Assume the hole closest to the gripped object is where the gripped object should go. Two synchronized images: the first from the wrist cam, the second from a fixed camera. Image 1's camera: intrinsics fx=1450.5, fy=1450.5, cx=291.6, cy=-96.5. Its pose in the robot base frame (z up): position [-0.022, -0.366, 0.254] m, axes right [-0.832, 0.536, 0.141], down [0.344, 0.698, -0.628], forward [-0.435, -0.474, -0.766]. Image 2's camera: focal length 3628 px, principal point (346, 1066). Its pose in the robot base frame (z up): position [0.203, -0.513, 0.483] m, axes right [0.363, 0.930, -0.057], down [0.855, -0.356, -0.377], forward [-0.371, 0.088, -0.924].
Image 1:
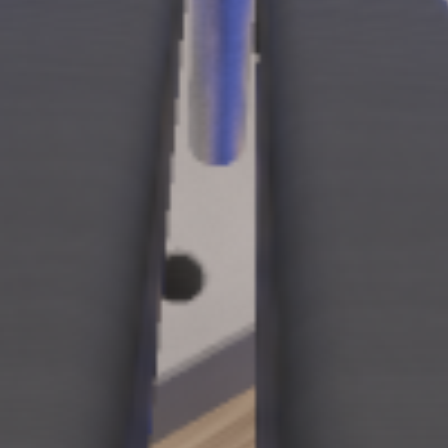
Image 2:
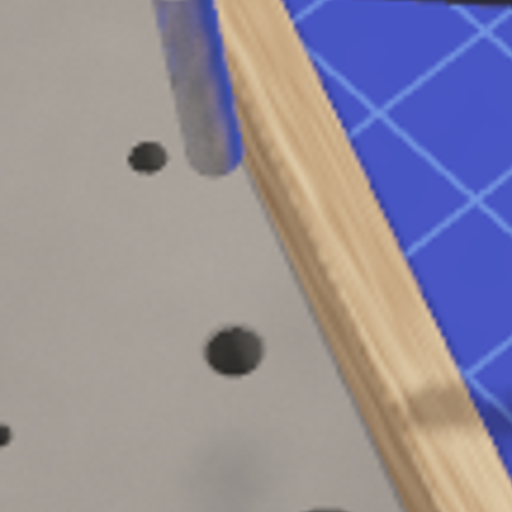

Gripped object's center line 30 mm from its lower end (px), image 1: (222, 17)
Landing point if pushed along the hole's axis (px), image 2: (242, 340)
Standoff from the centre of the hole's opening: 44 mm
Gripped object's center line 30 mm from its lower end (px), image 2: (188, 25)
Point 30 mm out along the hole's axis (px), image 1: (195, 187)
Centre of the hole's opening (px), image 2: (234, 349)
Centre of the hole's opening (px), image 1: (178, 277)
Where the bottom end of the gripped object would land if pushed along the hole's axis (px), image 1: (188, 283)
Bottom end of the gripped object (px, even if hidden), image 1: (216, 144)
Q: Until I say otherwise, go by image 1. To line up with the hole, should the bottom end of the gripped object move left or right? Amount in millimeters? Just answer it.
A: Left, 2 mm
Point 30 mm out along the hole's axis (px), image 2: (215, 227)
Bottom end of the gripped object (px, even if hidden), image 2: (215, 155)
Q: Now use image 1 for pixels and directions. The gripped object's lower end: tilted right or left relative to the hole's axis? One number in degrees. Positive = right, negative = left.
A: 5
